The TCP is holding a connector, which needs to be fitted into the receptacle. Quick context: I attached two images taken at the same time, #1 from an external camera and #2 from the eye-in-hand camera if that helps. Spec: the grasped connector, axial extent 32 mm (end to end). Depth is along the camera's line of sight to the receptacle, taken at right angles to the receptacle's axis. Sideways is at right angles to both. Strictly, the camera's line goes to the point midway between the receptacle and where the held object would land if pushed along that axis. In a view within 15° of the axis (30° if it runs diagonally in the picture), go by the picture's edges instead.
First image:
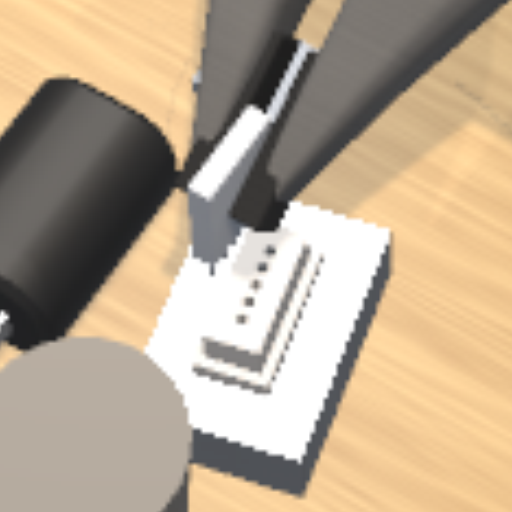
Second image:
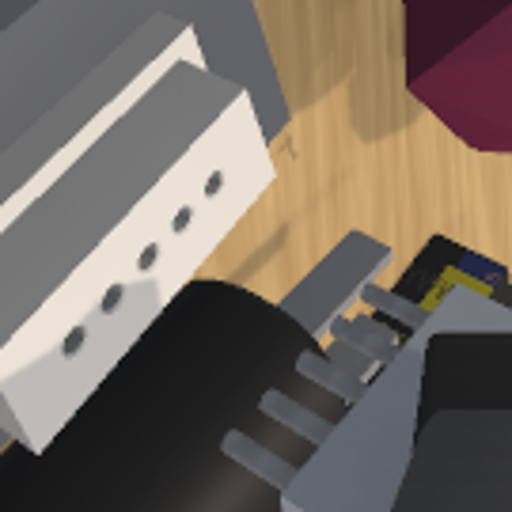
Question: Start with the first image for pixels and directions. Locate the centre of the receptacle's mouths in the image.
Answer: (255, 284)

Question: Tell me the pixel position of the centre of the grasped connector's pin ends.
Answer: (235, 241)

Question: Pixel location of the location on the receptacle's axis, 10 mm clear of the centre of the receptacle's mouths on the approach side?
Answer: (253, 257)

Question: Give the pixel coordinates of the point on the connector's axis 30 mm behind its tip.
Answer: (229, 157)

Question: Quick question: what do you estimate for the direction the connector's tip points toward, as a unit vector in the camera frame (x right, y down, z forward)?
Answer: [-0.05, 0.63, 0.78]

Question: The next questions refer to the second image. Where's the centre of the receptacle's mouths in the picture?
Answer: (149, 257)

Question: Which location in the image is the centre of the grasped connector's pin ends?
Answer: (302, 361)

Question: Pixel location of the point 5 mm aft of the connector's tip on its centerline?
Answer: (355, 391)

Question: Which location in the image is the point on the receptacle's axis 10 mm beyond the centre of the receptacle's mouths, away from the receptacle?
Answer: (243, 312)

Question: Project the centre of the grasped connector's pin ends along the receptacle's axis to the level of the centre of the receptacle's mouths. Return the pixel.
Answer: (164, 278)

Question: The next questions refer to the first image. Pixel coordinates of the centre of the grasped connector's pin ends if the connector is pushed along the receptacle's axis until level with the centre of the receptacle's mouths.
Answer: (239, 281)

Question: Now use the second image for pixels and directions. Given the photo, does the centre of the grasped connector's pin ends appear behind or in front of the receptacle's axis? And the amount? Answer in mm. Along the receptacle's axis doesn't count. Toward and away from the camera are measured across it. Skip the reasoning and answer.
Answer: behind, 3.0 mm

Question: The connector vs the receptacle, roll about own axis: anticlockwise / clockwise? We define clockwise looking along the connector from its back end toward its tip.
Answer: clockwise

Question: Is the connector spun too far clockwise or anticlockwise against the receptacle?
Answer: clockwise

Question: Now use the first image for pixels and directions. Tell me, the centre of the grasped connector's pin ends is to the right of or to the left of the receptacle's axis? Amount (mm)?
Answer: left, 2.9 mm

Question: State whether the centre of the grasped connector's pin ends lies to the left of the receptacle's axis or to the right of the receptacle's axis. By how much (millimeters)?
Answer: left, 2.9 mm
